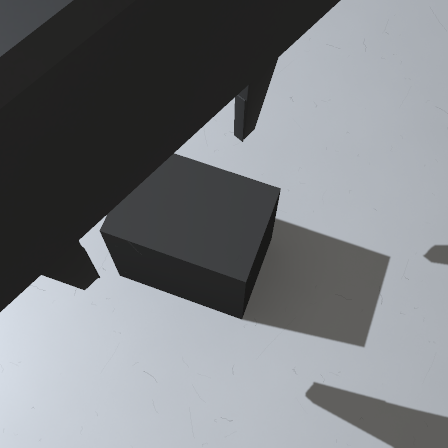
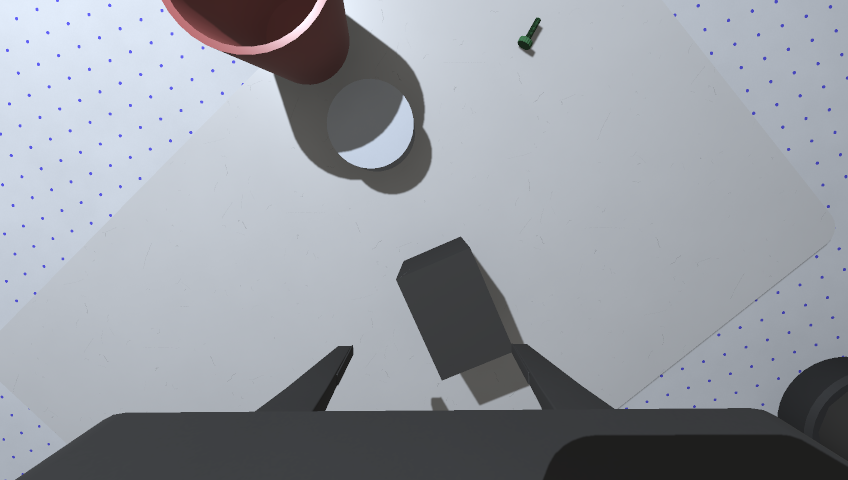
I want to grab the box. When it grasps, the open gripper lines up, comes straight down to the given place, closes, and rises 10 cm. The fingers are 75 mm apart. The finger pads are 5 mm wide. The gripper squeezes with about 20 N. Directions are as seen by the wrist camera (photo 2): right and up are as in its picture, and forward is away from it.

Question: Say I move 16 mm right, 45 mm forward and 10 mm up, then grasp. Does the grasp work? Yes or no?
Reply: Yes

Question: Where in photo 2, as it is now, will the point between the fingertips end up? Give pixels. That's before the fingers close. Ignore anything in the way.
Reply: (456, 310)

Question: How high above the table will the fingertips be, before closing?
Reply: 49 mm

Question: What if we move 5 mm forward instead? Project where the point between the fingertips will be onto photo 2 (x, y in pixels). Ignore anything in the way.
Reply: (431, 345)

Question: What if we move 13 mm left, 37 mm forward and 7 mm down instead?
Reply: (407, 342)

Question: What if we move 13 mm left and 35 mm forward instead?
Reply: (407, 330)

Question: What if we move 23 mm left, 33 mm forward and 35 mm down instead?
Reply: (391, 391)
